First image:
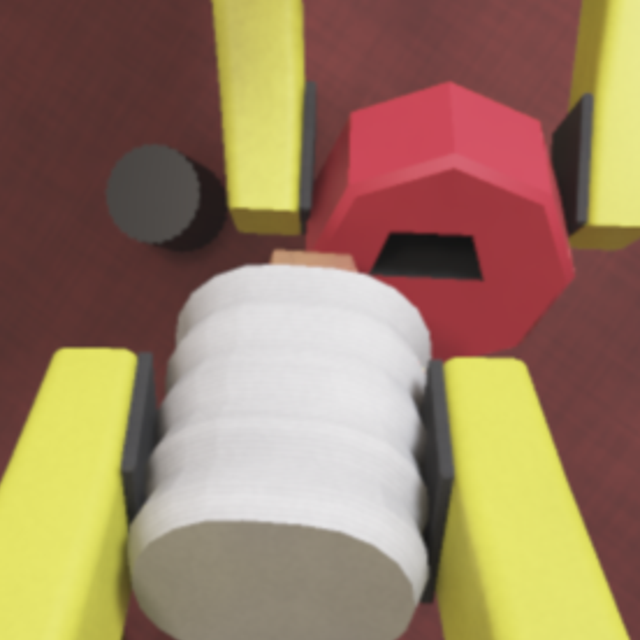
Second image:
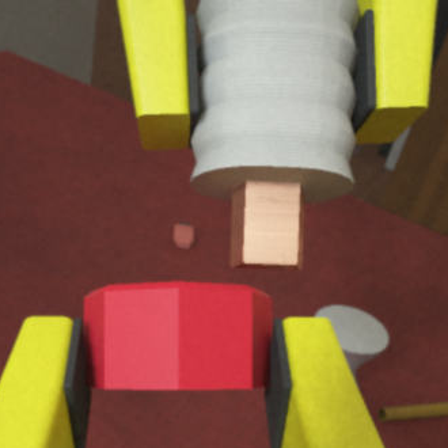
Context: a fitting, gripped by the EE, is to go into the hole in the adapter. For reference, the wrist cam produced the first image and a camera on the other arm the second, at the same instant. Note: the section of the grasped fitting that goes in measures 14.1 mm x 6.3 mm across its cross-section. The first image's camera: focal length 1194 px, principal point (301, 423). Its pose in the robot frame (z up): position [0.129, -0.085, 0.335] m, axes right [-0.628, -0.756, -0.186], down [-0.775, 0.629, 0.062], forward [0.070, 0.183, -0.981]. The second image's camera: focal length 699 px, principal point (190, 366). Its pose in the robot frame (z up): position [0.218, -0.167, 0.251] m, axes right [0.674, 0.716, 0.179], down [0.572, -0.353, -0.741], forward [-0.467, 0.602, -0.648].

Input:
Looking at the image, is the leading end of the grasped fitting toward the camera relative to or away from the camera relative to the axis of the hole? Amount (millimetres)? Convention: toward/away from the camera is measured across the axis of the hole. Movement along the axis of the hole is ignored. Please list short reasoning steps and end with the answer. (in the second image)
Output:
The second image: tip at (268, 266), hole at (187, 290)
The first image: tip at (312, 271), hole at (428, 256)
Let g be the gap along the axis, d the offset away from the second image's camera, and s the offset to the right in the second image
s ≈ 15.2 mm
In the second image it looks 4.5 mm out along the axis: 0.99 g - 0.11 d + 0.01 s = 4.5
In the first image it looks 1.0 mm out along the axis: 0.61 g + 0.78 d - 0.16 s = 1.0
Solving: g = 4.5 mm, d = 0.9 mm
So: 0.9 mm away

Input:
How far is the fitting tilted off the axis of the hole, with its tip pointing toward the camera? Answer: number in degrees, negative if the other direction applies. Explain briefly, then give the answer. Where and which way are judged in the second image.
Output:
Tip at (268, 266)
30 mm back along its center line: (273, 109)
If it were straight, that would be at (268, 108)
The difference has a component of 1.0 px away from the camera
At about 1.97 px/mm, that's 1.0 / 1.97 = 0.5 mm
Its back end leans asin(0.5 / 30) = 1° that way, so its tip points toward the camera
So: 1

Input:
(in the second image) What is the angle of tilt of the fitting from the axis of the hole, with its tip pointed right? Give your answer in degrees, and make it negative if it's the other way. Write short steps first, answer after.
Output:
Tip at (268, 266)
30 mm back along its center line: (273, 109)
If it were straight, that would be at (268, 108)
The difference has a component of 5.8 px right
At about 5.28 px/mm, that's 5.8 / 5.28 = 1.1 mm
Its back end leans asin(1.1 / 30) = 2° that way, so its tip points left
So: -2

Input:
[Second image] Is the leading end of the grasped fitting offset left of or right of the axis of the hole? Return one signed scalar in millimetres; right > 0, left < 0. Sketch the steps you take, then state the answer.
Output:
Tip at (268, 266), hole at (187, 290)
Gap along the axis ≈ 4.6 mm
Pushed straight in, it lands at (268, 290)
Its miss has a component of 80.3 px right
Scale that way ≈ 5.28 px/mm
Offset = 80.3 / 5.28 = 15.2 mm
So: 15.2
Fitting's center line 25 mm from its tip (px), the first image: (295, 408)
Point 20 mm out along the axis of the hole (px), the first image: (433, 358)
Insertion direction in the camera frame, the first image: [0.05, -0.71, 0.70]
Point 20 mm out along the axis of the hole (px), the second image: (187, 185)
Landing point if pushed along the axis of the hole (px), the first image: (313, 249)
